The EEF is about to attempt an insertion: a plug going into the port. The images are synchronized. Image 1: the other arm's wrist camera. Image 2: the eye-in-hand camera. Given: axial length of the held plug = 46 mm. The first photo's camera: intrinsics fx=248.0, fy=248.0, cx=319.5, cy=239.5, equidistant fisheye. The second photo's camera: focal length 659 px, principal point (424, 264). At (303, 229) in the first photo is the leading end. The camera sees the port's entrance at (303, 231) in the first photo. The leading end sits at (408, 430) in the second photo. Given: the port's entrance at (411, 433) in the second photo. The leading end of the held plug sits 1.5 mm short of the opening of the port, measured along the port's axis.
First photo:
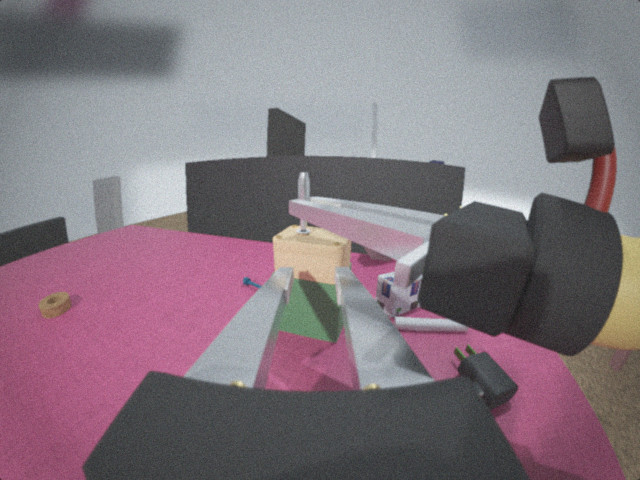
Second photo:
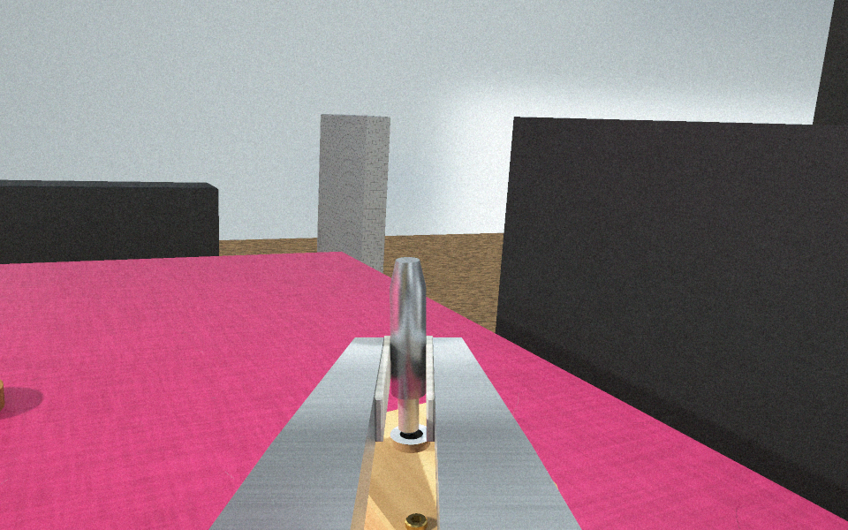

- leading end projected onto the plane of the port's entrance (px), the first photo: (303, 231)
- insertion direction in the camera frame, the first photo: [-0.01, 0.94, 0.33]

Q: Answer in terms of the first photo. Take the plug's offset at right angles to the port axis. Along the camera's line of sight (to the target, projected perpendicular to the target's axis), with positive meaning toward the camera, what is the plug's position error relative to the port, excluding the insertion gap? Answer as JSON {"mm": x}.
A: {"mm": 1.1}

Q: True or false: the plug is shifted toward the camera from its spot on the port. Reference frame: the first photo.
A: True
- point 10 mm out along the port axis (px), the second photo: (410, 399)
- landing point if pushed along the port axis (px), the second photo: (408, 435)
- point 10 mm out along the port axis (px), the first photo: (303, 219)
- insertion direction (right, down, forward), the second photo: [0.01, 0.97, 0.24]
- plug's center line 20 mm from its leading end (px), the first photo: (303, 205)
